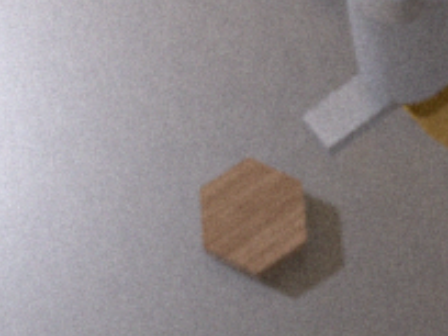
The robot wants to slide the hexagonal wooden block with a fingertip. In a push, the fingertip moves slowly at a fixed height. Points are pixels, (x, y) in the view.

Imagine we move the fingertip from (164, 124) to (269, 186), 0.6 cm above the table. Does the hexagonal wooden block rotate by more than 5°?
Yes
